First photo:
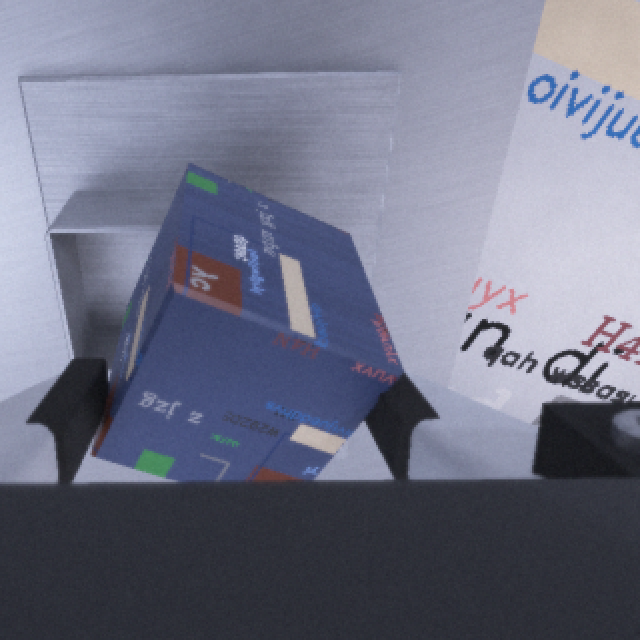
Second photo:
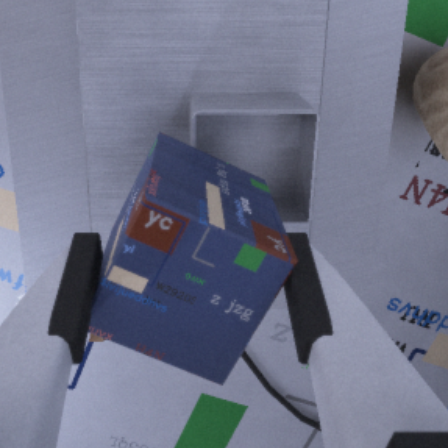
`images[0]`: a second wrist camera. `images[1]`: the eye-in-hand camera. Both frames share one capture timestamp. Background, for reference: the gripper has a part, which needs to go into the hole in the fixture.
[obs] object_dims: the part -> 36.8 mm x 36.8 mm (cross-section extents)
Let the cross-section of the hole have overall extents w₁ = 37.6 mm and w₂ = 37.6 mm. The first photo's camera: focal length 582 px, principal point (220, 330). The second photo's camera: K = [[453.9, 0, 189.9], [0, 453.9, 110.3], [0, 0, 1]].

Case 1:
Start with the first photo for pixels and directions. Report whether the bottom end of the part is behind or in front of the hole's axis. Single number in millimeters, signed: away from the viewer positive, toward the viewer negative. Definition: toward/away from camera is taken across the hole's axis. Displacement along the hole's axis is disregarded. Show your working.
The first photo: leading end at (233, 269), hole at (142, 306)
The second photo: leading end at (187, 203), hole at (254, 170)
Let g be the gap along the axis, d the offset away from the first photo's camera, and s the offset to the right in the first photo
s ≈ 19.1 mm
In the first photo it looks -13.4 mm out along the axis: 0.54 g + 0.84 d - 0.11 s = -13.4
In the second photo it looks 2.1 mm out along the axis: 0.43 g - 0.75 d - 0.5 s = 2.1
Solving: g = 1.7 mm, d = -14.6 mm
Answer: -14.6
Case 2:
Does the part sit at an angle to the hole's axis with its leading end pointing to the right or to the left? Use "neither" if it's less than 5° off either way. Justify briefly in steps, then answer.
Leading end at (233, 269)
30 mm back along its center line: (236, 352)
If it were straight, that would be at (231, 347)
The difference has a component of 5.7 px to the right
At about 5.57 px/mm, that's 5.7 / 5.57 = 1.0 mm
Its tail end leans asin(1.0 / 30) = 2° that way, so its leading end points to the left
Answer: neither
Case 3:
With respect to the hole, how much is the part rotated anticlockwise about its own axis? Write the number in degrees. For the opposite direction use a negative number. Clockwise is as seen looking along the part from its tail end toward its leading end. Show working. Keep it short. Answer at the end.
Across its leading end, its midline runs from (159, 239) to (303, 297)
Matched to the hole, that would run from (154, 270) to (313, 268)
So it's rolled about 26° clockwise
Answer: -26
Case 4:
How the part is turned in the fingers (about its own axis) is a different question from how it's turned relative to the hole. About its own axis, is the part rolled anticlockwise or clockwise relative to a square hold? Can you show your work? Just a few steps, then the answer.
Across its leading end, its midline runs from (159, 239) to (303, 297)
Square in the fingers, that would run from (154, 270) to (313, 268)
So it's rolled about 26° clockwise
Answer: Clockwise
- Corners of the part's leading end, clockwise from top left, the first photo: (191, 166), (344, 233), (268, 352), (132, 302)
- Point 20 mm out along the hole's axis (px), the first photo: (128, 356)
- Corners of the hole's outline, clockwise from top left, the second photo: (195, 114), (317, 114), (308, 222), (195, 223)
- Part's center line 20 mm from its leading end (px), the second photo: (186, 235)
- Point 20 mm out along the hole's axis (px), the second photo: (266, 199)
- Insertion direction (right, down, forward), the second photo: [-0.03, -0.28, 0.96]
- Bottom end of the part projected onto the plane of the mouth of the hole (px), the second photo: (187, 201)
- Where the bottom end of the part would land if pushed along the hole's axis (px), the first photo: (234, 266)
